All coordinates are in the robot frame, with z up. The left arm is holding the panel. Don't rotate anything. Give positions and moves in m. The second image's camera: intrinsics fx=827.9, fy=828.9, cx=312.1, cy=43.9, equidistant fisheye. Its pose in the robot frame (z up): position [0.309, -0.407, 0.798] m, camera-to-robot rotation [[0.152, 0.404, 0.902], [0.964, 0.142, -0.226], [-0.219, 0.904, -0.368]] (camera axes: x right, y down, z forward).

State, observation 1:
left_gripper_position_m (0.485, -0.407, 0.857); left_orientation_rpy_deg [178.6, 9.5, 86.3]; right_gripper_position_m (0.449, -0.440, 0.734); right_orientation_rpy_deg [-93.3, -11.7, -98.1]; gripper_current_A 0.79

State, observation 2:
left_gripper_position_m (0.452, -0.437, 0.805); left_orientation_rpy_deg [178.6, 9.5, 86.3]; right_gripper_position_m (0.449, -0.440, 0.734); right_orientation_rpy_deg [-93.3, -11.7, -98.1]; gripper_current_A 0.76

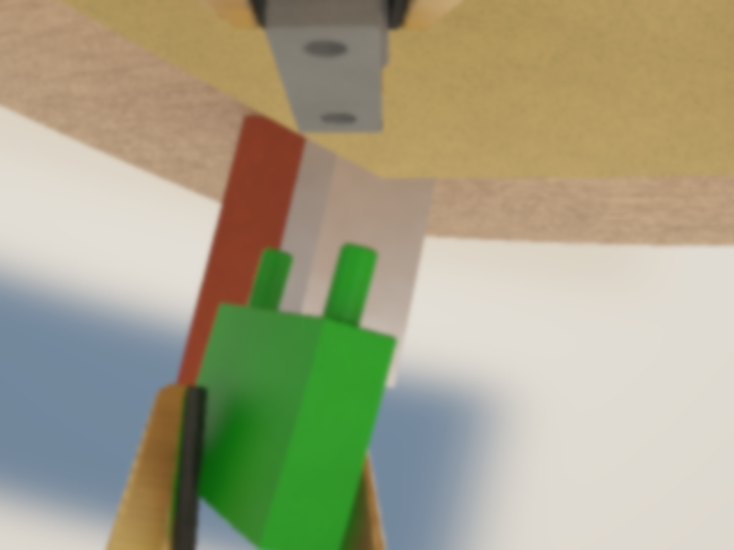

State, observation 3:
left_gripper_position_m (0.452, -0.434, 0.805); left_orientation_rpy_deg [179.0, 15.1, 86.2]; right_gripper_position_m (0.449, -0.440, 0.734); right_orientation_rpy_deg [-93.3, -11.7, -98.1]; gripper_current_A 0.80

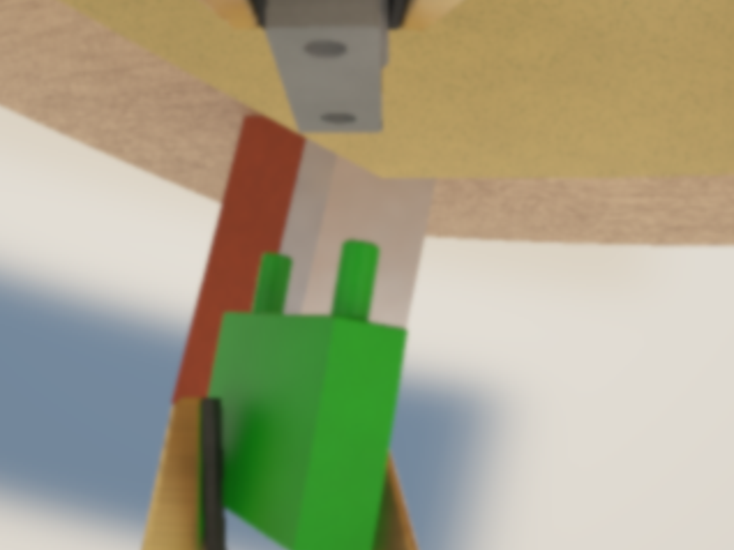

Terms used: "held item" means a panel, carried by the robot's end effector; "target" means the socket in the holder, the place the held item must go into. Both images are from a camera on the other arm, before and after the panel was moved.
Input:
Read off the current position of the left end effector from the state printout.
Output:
(0.452, -0.434, 0.805)

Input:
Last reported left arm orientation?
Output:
[179.0, 15.1, 86.2]

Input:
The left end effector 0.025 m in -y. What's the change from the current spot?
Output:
(0.000, -0.025, 0.000)

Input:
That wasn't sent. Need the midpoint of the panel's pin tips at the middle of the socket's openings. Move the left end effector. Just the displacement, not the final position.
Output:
(-0.003, -0.003, -0.029)
